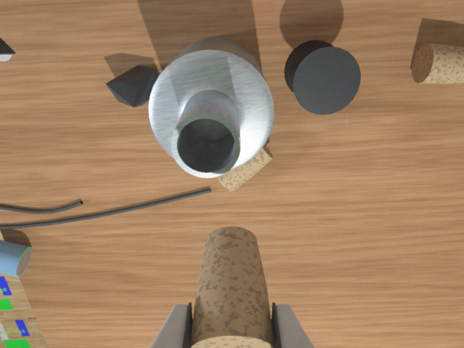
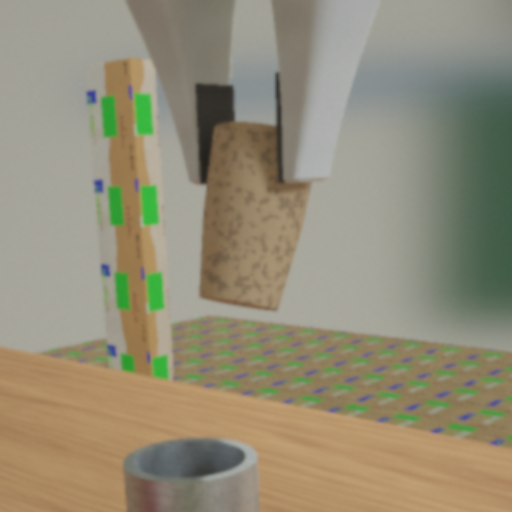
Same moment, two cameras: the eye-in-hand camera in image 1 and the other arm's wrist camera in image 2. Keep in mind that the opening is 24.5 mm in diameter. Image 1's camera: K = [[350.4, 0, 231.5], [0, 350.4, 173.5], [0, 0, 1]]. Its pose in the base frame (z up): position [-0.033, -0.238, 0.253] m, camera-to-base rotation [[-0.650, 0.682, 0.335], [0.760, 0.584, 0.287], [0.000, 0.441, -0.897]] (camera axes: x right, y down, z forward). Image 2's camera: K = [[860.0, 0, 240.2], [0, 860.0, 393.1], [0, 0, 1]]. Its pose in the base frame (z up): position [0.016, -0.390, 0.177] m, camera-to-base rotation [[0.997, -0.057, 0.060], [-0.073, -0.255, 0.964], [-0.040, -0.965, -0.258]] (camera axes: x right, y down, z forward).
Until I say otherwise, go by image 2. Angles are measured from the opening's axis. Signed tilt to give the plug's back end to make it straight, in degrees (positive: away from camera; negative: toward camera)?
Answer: -12°

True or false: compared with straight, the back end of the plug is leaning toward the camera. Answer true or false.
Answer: false

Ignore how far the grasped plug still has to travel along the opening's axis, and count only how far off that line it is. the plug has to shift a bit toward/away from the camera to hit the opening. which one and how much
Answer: toward, 26.2 mm

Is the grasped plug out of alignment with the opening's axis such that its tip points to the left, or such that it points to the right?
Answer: Left

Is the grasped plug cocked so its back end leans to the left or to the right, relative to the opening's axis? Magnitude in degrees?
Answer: Right, 13 degrees
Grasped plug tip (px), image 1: (231, 242)
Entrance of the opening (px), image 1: (206, 146)
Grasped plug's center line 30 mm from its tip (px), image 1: (231, 320)
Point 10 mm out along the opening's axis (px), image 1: (204, 156)
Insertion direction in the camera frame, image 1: [0.00, -0.44, 0.90]
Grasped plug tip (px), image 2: (238, 303)
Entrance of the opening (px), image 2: (190, 458)
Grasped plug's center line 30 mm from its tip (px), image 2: (259, 179)
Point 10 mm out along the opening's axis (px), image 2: (187, 414)
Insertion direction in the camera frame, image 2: [0.04, 0.97, 0.26]
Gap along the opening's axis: 29.5 mm
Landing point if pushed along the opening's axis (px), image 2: (243, 421)
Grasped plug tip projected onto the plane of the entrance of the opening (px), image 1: (231, 202)
